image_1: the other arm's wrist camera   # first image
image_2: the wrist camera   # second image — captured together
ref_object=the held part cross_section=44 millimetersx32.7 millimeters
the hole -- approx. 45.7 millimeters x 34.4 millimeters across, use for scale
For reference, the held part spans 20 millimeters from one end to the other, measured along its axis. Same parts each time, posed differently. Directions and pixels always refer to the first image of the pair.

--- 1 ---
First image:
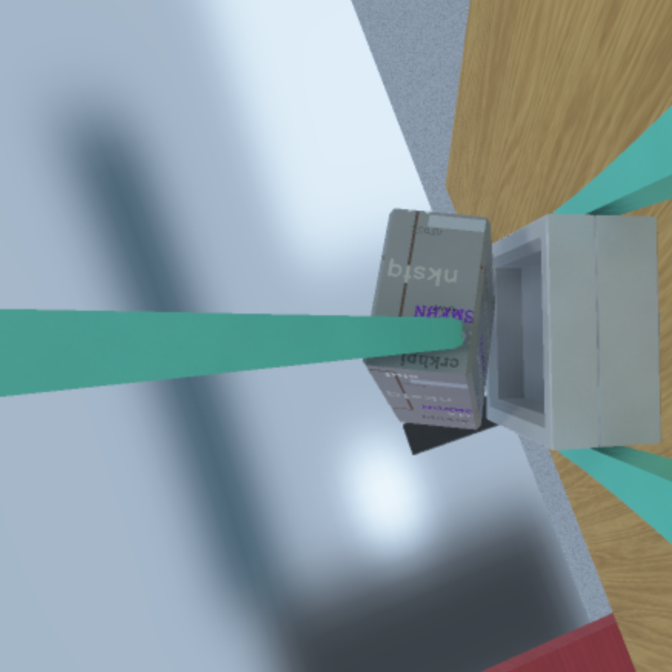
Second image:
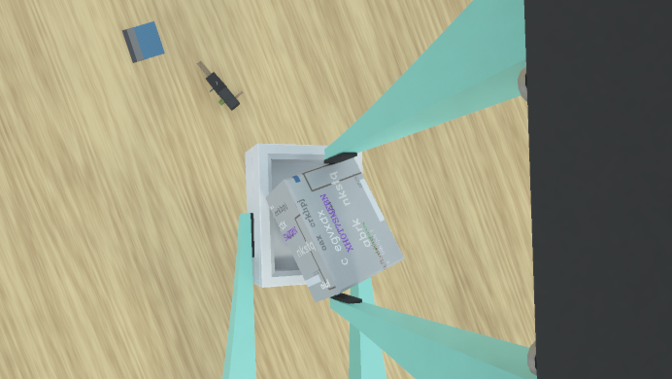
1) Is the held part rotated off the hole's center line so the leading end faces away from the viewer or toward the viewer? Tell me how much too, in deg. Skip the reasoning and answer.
17 degrees toward
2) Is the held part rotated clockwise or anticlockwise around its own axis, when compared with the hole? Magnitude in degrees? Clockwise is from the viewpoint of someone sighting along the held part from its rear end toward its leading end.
20 degrees anticlockwise
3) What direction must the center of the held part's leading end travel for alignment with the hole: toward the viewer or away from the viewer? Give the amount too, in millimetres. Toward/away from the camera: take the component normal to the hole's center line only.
9 mm away
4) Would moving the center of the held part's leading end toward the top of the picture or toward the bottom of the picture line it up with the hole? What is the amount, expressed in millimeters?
0 mm

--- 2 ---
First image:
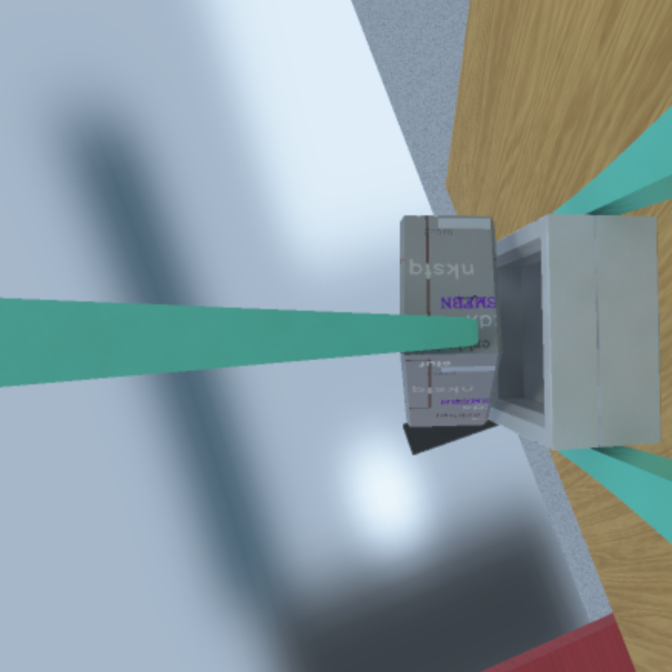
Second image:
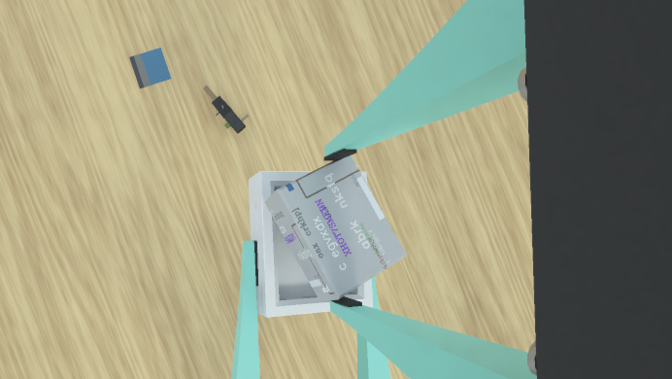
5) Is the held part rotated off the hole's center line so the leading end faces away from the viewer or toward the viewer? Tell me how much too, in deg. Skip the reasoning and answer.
8 degrees toward
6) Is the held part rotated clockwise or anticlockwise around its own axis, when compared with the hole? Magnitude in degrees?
26 degrees anticlockwise
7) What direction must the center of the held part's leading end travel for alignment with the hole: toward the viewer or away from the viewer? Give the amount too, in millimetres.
3 mm toward
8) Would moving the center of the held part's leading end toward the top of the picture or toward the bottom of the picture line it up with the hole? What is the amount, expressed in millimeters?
1 mm down
